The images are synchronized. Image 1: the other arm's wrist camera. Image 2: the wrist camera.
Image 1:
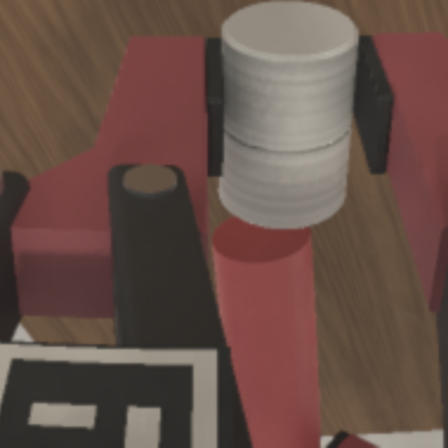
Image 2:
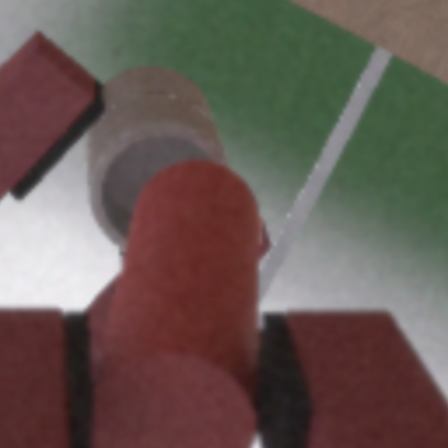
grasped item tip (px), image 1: x=261, y=235
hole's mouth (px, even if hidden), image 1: x=281, y=193
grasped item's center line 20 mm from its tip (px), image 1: x=270, y=347
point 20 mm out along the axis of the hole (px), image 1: x=274, y=307
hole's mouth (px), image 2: x=161, y=193
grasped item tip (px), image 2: x=197, y=219
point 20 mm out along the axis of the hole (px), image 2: x=176, y=264
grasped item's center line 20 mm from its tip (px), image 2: x=187, y=296
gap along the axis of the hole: 9 mm
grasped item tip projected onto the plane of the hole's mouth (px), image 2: x=189, y=191
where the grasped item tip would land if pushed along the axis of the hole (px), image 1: x=263, y=183
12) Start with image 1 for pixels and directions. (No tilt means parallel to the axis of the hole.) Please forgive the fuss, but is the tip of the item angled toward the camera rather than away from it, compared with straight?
No
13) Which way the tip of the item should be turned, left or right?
It should be turned to the right.
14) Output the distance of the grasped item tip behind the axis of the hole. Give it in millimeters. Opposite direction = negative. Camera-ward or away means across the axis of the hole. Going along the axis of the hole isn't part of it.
2
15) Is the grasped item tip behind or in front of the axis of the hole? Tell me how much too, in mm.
2 mm behind
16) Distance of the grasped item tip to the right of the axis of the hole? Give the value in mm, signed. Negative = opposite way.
-2
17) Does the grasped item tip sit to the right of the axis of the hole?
no
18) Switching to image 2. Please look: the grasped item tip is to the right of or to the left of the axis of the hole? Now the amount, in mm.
3 mm right
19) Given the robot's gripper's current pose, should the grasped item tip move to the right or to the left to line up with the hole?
left
